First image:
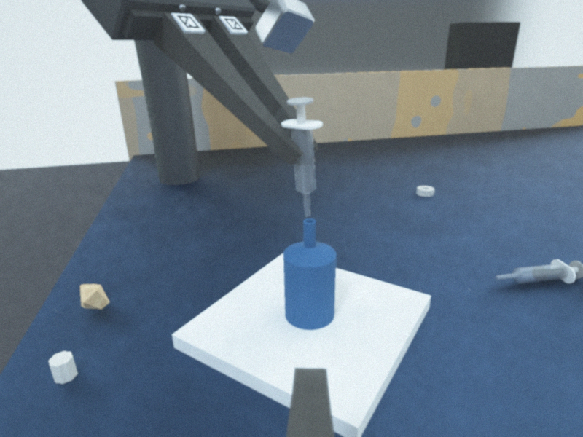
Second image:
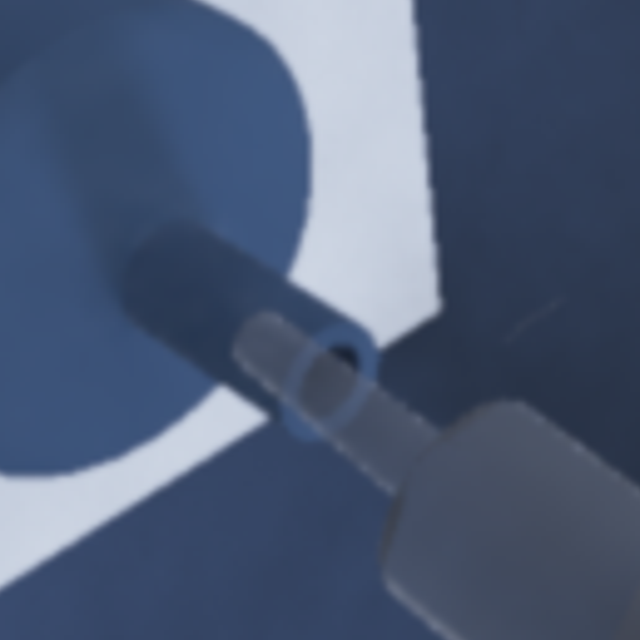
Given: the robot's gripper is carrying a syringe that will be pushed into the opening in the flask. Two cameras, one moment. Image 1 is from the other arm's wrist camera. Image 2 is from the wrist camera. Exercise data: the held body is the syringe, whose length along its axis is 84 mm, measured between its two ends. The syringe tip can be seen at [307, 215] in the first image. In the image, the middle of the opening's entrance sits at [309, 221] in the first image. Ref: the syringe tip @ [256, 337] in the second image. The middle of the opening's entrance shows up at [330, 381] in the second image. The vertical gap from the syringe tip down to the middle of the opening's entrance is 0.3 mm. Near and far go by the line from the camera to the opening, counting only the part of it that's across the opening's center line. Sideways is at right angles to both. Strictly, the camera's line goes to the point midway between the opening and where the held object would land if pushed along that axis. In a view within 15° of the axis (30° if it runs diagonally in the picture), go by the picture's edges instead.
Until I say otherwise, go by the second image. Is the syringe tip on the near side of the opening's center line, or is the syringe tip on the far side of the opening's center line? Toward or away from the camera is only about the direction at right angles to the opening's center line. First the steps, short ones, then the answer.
The second image: leading end at [256, 337], opening at [330, 381]
The first image: leading end at [307, 215], opening at [309, 221]
Let g be the gap along the axis, d the offset away from the second image's camera, and s the offset downward in the second image
s ≈ 0.3 mm
In the second image it looks -6.1 mm out along the axis: 0.76 g + 0.65 d = -6.1
In the first image it looks 4.2 mm out along the axis: 0.92 g - 0.4 d - 0.05 s = 4.2
Solving: g = 0.3 mm, d = -9.8 mm
Answer: Near side

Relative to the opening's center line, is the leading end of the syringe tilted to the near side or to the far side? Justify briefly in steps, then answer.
If it were straight, the syringe would be seen about 48° from end-on
It's seen about 52° from end-on
Its tail end leans 52 - 48 = 4° to the far side, so its leading end points to the near side
Answer: Near side

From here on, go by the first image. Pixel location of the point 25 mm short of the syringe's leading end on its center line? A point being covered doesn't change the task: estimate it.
[305, 184]

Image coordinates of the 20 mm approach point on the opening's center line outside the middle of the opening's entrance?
[309, 195]

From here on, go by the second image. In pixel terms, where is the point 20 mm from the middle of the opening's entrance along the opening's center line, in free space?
[518, 503]

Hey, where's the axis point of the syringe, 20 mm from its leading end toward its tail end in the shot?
[445, 486]

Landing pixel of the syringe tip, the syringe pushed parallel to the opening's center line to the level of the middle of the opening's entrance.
[253, 335]

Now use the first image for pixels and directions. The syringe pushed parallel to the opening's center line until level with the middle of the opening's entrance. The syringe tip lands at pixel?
[307, 216]

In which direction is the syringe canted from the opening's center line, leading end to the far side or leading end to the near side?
Far side

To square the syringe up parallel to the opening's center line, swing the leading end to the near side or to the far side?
Near side

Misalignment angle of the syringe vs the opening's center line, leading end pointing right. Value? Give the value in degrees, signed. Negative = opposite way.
3
